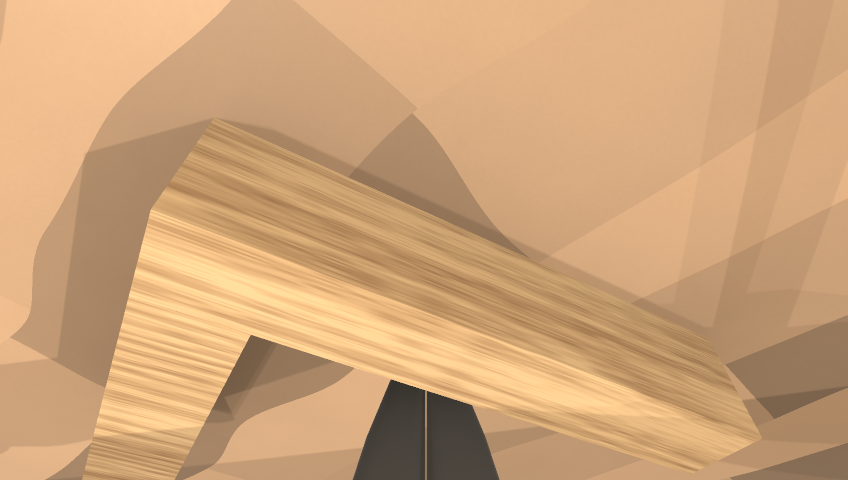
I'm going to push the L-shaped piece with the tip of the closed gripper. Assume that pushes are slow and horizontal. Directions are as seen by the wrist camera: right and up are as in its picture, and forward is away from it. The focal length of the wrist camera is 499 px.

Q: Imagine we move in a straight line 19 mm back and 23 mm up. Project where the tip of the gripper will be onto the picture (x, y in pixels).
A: (426, 287)

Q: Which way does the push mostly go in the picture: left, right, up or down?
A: up

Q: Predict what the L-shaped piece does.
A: It slides, and turns counterclockwise by about 20° (seen from above).
